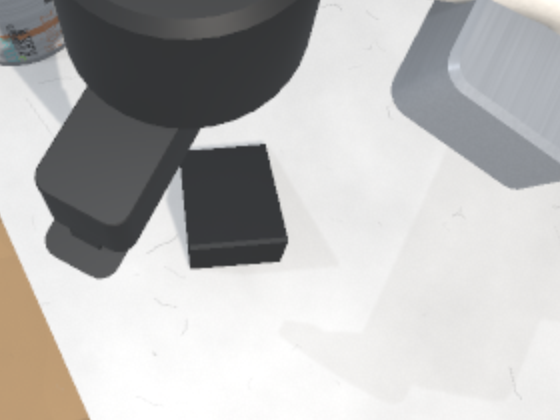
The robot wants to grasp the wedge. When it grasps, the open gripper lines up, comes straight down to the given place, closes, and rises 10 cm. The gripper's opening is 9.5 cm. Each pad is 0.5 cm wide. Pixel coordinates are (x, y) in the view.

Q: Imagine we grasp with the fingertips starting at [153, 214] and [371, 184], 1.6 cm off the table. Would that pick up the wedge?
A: Yes.
